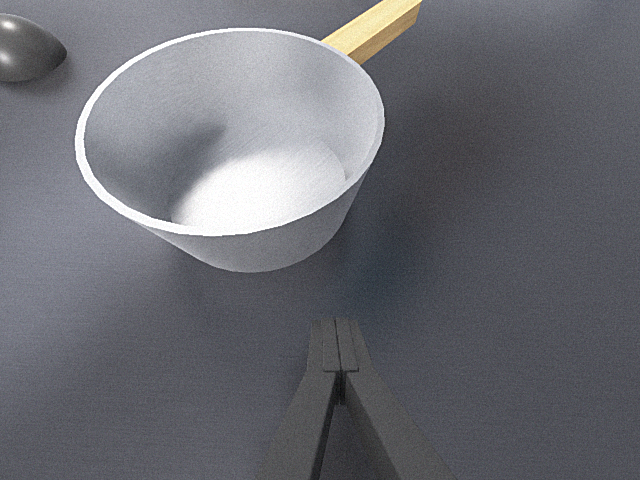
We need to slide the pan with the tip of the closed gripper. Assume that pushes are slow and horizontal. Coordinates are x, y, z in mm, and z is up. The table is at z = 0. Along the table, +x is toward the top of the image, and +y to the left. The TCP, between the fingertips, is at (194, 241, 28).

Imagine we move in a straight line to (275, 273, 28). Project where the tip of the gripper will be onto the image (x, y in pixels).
(278, 189)

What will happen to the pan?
It slides along with almost no turn.

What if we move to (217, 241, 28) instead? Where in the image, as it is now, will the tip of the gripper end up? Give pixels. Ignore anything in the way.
(333, 284)

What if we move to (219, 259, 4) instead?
(300, 294)

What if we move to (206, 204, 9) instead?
(398, 314)

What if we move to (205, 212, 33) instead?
(398, 307)
